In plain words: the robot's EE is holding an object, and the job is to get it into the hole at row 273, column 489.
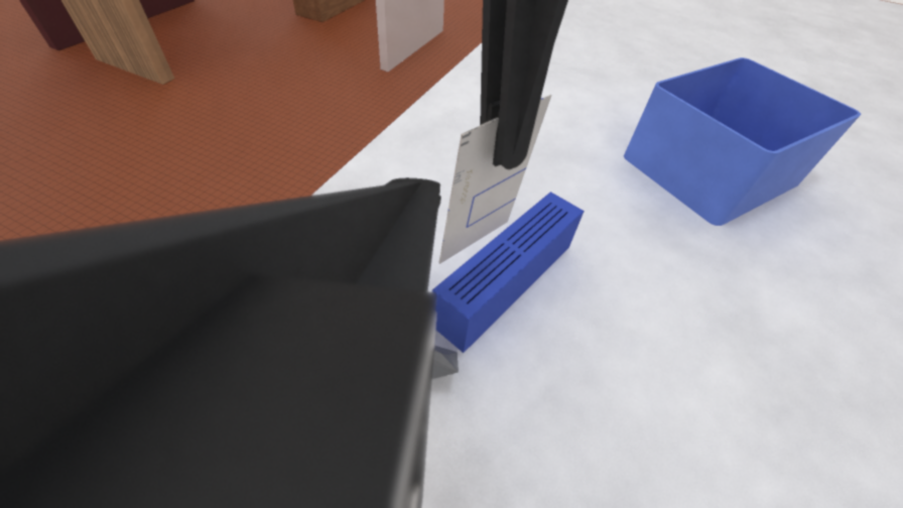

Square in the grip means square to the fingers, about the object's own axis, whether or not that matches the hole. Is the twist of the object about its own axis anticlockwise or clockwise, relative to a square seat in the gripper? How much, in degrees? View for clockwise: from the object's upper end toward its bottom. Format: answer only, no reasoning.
anticlockwise, 11 degrees

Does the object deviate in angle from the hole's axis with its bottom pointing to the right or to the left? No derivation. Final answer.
left

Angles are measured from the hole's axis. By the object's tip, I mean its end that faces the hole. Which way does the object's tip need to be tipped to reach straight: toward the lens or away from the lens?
Toward the lens, by 3°.

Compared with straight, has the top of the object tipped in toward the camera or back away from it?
It has tipped 3 degrees in toward the camera.

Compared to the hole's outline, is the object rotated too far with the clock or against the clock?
with
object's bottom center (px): (474,241)
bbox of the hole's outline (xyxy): [460, 250, 515, 299]
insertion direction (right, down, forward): [-0.06, 0.65, 0.76]
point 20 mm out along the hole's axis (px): (493,253)
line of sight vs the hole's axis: 39 degrees
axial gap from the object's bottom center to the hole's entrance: 28 mm
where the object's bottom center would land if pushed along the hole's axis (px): (470,271)
